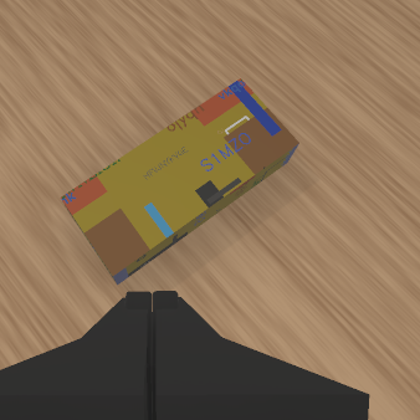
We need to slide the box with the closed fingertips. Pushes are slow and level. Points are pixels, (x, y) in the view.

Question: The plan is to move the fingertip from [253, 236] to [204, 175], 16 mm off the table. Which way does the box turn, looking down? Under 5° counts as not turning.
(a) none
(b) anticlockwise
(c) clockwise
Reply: b
